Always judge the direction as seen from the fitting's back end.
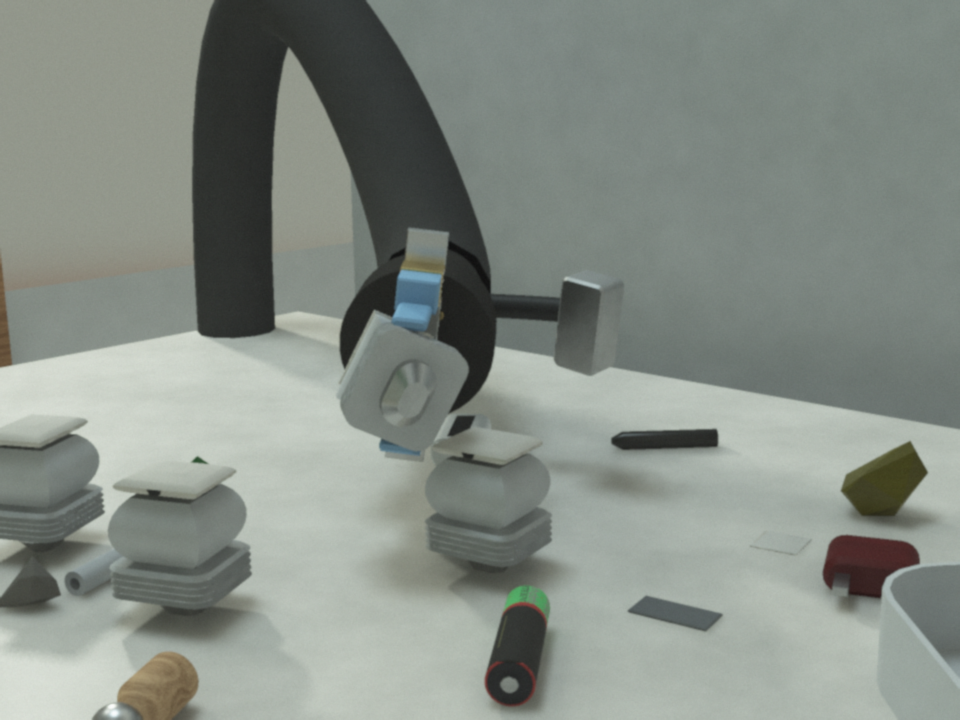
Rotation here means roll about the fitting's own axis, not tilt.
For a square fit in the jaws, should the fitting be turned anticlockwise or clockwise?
Clockwise
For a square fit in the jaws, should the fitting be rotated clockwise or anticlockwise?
Clockwise
